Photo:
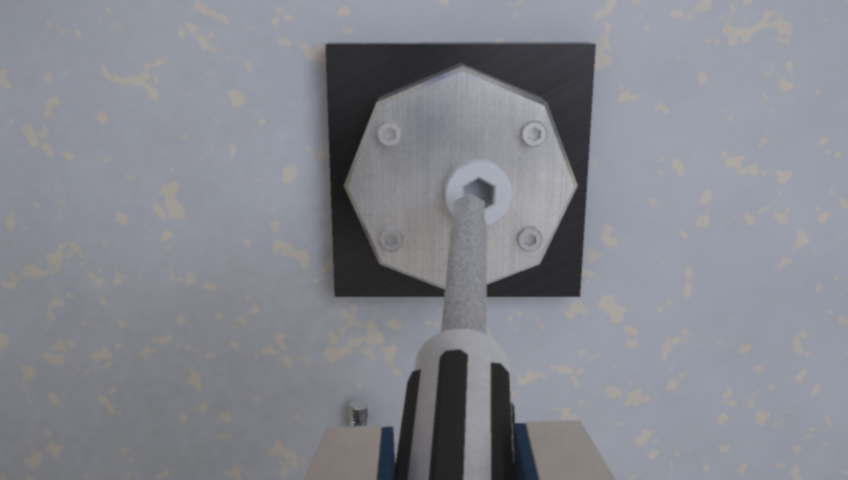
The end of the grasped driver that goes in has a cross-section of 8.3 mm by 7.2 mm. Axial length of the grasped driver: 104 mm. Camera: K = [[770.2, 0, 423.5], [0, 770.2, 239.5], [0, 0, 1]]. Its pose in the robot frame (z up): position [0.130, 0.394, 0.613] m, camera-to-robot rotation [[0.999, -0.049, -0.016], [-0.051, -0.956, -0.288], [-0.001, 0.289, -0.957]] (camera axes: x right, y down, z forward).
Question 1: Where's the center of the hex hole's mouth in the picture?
(478, 196)

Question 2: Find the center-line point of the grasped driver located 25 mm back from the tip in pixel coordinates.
(467, 257)

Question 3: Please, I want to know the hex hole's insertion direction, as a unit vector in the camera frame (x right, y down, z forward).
[0.00, -0.29, 0.96]

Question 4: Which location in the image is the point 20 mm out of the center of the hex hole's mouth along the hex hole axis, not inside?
(484, 215)

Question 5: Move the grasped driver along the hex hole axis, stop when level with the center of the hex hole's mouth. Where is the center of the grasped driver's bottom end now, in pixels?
(466, 195)

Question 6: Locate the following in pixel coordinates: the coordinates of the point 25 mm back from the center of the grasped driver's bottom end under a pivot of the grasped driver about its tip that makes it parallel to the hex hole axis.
(475, 236)

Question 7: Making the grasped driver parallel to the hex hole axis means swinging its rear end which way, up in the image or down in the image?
Up

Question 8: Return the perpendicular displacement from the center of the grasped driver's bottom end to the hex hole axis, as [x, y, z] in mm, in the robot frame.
[3.1, -0.2, 0.0]

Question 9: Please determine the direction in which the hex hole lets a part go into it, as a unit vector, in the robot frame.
[0.00, 0.00, -1.00]

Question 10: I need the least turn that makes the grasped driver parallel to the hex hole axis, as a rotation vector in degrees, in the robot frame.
[-11, 5, 0]

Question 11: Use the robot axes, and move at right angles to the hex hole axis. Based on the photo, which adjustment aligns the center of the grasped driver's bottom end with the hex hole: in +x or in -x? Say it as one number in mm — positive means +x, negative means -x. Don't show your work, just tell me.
3.1

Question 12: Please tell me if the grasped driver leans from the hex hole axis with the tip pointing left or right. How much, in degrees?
4 degrees right
